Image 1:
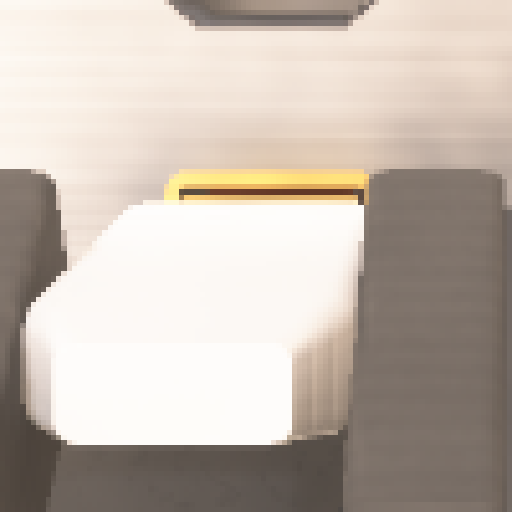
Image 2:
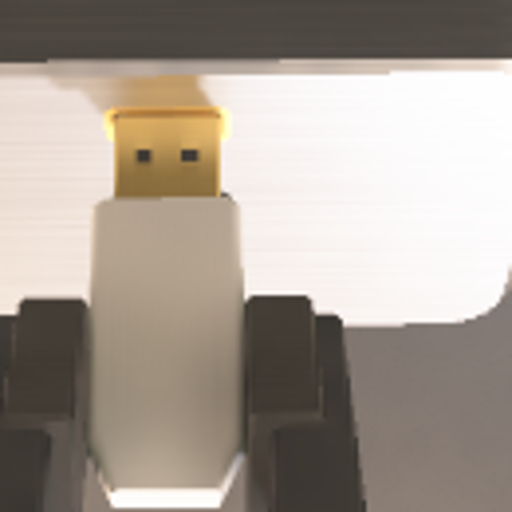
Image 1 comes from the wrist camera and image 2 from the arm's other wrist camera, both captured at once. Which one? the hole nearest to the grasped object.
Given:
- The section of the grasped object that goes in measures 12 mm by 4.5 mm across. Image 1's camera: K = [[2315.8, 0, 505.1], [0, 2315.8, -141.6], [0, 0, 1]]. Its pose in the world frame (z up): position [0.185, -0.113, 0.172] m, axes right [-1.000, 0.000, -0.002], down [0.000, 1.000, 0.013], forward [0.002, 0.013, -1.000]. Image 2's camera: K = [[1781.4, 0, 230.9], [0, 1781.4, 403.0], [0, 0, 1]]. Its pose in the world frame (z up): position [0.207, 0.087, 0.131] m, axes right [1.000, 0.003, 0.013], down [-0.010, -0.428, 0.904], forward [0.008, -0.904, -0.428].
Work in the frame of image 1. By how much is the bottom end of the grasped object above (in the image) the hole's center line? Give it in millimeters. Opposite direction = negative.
-0.2
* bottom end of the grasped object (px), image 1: (271, 226)
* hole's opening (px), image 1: (271, 223)
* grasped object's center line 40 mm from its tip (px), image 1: (192, 360)
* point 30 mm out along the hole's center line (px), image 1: (216, 314)
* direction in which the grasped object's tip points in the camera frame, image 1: [0.00, -0.01, 1.00]
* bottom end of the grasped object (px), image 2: (167, 125)
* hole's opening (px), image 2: (167, 125)
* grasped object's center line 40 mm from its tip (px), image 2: (166, 439)
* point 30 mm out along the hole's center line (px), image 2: (167, 355)
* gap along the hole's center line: 0.2 mm
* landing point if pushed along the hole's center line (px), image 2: (167, 123)
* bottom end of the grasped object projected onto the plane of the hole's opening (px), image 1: (271, 226)
